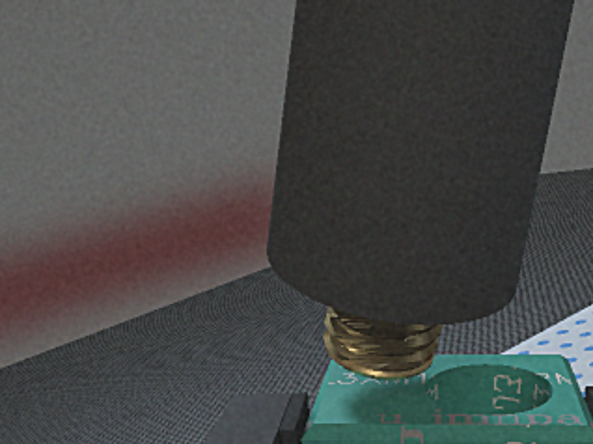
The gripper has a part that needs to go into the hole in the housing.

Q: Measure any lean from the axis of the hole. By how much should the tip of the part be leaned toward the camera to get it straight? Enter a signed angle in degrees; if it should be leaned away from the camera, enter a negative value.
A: 10°
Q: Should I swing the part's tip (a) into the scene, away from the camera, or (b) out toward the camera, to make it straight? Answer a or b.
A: b
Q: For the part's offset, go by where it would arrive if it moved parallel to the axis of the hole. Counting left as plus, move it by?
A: -14.9 mm
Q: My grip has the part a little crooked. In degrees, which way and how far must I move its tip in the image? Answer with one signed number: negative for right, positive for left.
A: -11°
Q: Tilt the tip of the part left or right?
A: Right
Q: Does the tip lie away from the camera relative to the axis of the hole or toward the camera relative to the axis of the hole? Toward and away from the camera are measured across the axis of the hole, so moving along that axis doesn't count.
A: Away
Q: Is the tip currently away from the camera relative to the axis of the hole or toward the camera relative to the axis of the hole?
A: Away
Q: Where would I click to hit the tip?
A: (379,350)
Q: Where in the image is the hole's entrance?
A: (488,387)
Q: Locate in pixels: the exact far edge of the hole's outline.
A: (484,364)
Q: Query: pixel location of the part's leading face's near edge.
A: (374,379)
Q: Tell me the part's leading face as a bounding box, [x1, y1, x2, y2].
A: [327, 324, 430, 380]
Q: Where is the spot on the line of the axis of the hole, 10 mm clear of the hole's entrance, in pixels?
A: (491,316)
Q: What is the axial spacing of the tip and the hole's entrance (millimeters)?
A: 3.8 mm
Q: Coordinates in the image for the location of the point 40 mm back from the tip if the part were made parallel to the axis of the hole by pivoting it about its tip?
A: (366,16)
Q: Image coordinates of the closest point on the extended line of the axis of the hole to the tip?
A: (489,361)
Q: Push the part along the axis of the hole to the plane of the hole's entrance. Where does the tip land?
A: (380,376)
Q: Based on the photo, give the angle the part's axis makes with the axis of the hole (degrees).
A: 15°
